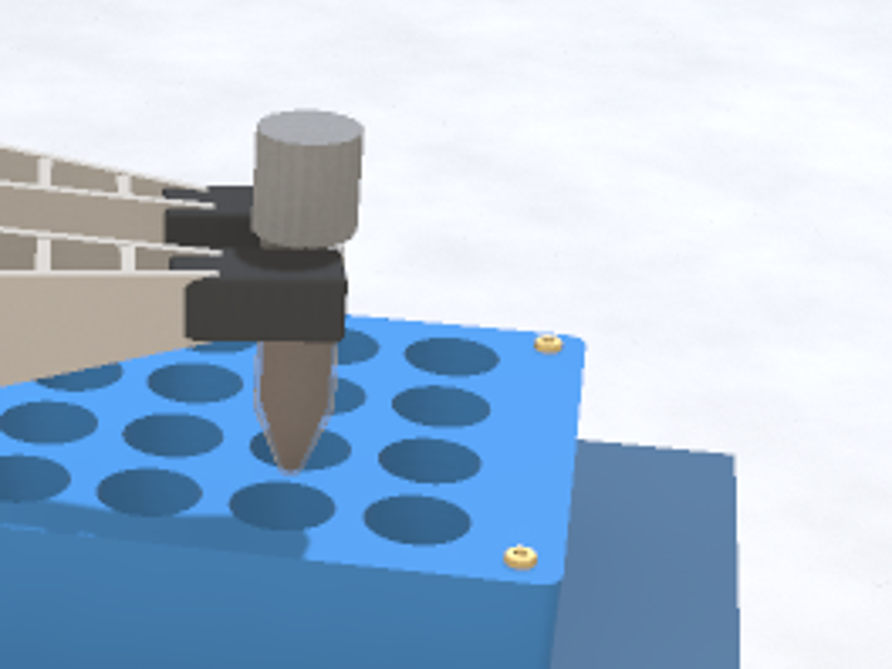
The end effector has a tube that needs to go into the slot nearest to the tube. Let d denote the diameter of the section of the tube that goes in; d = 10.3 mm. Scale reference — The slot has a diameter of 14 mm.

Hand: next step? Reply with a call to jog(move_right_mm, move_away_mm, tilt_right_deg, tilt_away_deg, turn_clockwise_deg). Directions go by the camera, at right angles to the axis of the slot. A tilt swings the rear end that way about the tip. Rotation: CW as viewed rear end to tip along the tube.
jog(-0.8, 1.3, 0, 0, 0)
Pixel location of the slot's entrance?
(282, 505)
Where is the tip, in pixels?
(289, 472)
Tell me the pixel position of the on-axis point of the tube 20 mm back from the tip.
(298, 327)
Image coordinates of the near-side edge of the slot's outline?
(280, 530)
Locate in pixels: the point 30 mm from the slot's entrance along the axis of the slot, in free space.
(294, 289)
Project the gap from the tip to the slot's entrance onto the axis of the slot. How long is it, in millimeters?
6 mm
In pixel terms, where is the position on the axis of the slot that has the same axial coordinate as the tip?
(284, 467)
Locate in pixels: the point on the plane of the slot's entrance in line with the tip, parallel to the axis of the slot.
(287, 510)
